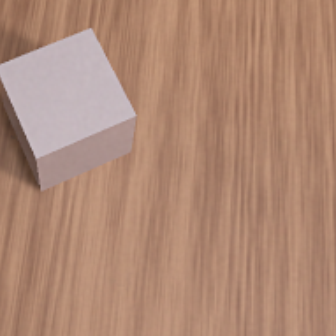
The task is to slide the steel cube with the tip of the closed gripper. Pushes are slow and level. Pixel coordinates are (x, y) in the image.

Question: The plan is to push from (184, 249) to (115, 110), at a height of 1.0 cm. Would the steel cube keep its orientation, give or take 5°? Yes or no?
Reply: No
